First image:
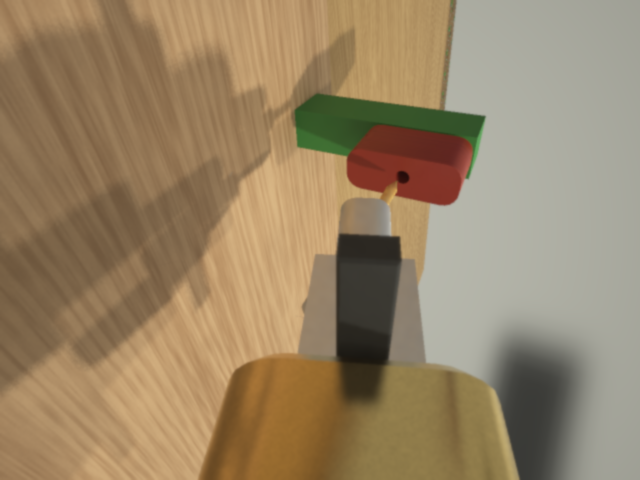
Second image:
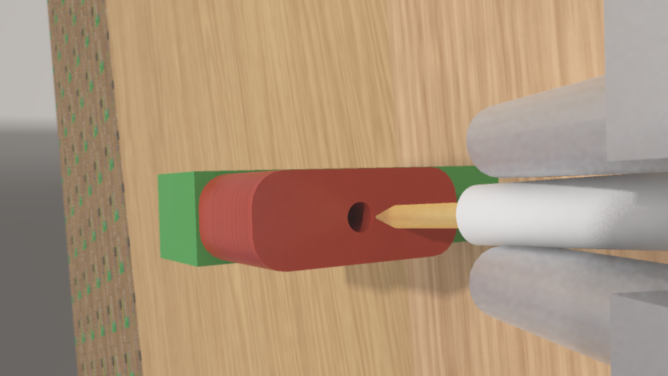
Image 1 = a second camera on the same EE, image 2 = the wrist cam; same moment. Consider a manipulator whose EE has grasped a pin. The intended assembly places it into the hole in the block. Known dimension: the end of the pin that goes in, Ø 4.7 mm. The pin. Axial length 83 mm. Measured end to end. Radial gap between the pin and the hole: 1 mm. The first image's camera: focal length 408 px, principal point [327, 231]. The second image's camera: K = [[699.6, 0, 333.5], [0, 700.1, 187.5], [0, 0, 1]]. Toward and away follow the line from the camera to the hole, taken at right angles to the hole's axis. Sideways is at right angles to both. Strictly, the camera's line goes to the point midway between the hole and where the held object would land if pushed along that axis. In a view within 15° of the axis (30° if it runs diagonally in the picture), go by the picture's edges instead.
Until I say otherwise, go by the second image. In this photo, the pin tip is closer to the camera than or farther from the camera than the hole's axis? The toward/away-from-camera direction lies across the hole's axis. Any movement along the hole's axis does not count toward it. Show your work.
The second image: tip at [376, 217], hole at [360, 217]
The first image: tip at [396, 181], hole at [402, 177]
Let g be the gap along the axis, d the offset away from the second image's camera, and s the offset downward in the second image
s ≈ -0.2 mm
In the second image it looks 3.5 mm out along the axis: 0.55 g + 0.83 d = 3.5
In the first image it looks -1.3 mm across the axis (right is positive): -0.96 d - 0.29 s = -1.3
Solving: g = 4.2 mm, d = 1.4 mm
Final answer: farther
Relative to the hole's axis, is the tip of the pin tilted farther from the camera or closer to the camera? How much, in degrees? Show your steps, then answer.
If it were straight, the pin would be seen about 35° from end-on
It's seen about 35° from end-on
Its back end leans 35 - 35 = 0°
Final answer: 0°
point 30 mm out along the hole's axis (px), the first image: [380, 212]
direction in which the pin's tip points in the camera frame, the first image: [0.42, -0.59, 0.69]
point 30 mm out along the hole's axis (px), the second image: [452, 221]
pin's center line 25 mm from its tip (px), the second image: [455, 215]
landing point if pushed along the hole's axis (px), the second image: [365, 216]
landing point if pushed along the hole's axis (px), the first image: [399, 176]
